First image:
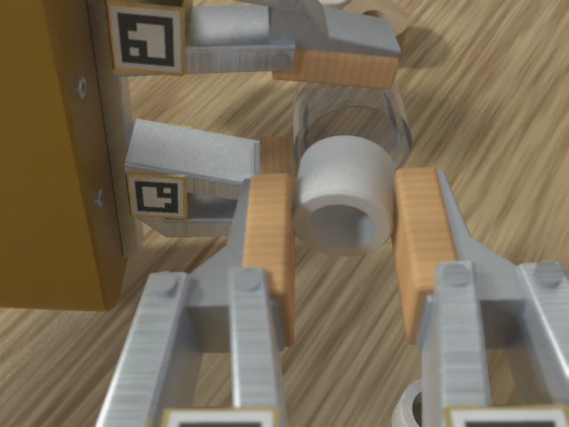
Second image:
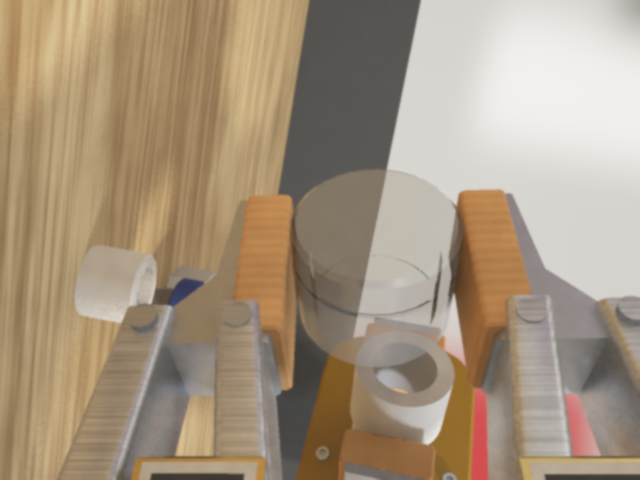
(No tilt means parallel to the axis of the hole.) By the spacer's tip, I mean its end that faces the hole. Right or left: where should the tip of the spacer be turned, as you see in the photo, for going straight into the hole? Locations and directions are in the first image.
left
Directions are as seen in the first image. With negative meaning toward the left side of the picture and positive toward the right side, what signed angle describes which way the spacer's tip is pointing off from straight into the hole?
+9°
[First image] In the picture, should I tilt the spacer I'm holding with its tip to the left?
Yes
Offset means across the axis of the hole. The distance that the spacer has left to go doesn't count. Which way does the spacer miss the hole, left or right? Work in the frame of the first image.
left
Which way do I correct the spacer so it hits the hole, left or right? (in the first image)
right
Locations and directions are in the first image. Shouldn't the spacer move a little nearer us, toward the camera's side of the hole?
No
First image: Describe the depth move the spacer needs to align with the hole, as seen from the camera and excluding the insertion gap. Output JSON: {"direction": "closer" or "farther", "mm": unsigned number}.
{"direction": "farther", "mm": 7.9}
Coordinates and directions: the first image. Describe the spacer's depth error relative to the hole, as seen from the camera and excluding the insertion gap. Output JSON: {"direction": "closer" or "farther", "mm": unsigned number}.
{"direction": "closer", "mm": 7.9}
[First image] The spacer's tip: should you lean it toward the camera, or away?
away
